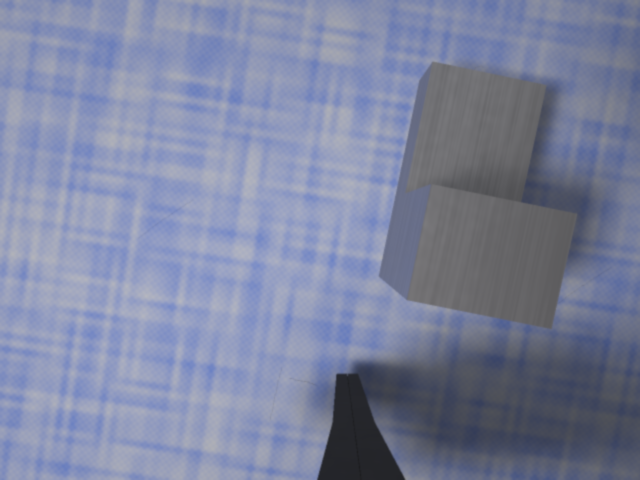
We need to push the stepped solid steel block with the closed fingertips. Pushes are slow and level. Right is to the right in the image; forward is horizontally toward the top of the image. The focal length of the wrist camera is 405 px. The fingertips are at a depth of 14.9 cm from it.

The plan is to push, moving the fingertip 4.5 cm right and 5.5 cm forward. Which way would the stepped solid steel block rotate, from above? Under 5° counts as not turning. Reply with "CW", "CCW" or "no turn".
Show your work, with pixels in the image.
The push goes from (346, 389) to (470, 240).
In the image, it goes mostly up.
The center of mass is at (461, 211). Projected to the push's height, it's at (448, 213).
The push's line passes right of the center of mass.
Pushing up, right of the center of mass, turns it counterclockwise.
Answer: CCW

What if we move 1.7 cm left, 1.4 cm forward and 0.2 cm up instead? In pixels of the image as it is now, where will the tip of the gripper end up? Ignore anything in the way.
(299, 353)

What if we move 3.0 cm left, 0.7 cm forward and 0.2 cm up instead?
(265, 373)

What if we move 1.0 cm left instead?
(319, 389)
